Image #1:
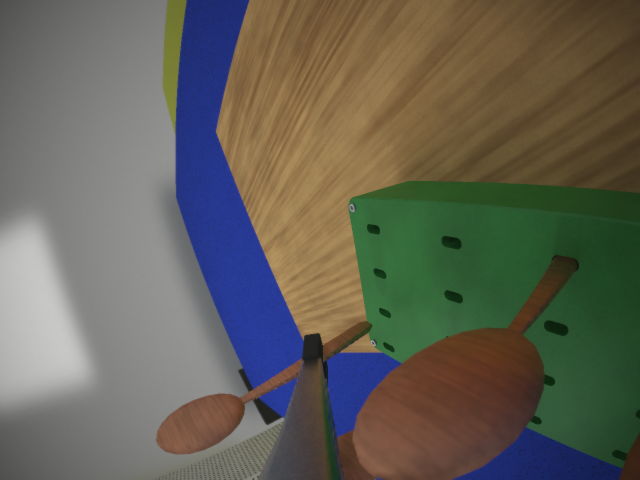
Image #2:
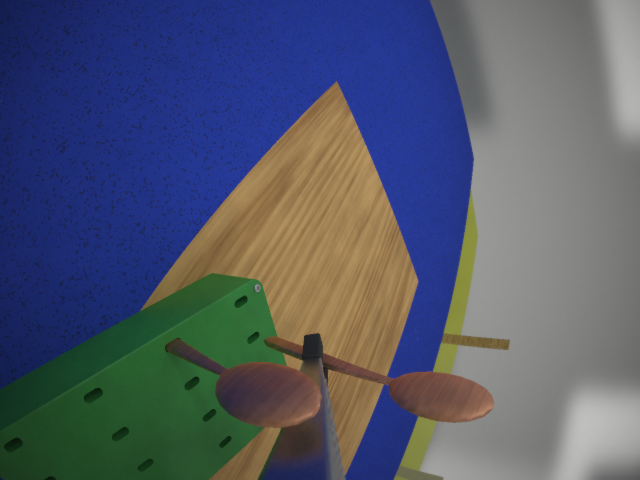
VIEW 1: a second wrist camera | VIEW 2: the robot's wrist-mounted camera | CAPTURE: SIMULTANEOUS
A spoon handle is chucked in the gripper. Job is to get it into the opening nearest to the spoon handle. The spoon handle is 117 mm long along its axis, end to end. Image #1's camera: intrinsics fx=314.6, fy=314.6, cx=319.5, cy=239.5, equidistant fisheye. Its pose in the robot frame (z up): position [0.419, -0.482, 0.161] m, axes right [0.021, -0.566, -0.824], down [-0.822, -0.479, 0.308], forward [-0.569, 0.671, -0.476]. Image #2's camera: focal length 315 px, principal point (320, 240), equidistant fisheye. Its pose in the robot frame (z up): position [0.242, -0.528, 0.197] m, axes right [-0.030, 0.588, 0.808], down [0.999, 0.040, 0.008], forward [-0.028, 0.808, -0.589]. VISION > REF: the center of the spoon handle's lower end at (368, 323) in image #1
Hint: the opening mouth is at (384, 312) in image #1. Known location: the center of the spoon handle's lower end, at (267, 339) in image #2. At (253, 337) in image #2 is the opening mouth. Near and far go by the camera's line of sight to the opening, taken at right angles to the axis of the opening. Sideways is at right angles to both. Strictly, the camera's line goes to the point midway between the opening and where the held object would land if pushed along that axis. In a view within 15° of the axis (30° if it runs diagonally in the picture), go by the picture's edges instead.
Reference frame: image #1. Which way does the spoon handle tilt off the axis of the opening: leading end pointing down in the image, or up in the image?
up
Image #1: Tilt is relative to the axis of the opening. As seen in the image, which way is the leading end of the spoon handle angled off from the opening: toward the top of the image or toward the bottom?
top
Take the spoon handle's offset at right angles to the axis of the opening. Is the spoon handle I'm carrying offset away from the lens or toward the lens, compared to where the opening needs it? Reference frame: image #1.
It's offset away from the lens.
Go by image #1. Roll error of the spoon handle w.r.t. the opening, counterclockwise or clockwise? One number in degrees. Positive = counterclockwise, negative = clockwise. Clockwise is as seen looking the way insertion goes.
-7.7
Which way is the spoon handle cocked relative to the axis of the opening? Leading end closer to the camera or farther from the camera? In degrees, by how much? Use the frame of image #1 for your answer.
3.6° farther
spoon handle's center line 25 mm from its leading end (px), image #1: (332, 347)
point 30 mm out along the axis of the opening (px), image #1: (340, 338)
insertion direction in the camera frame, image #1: [0.82, -0.31, 0.48]
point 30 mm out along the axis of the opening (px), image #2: (293, 350)
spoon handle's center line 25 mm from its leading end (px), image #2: (300, 352)
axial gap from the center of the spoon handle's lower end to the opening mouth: 11.3 mm
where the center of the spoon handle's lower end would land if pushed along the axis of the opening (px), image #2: (253, 335)
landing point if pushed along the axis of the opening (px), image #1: (384, 314)
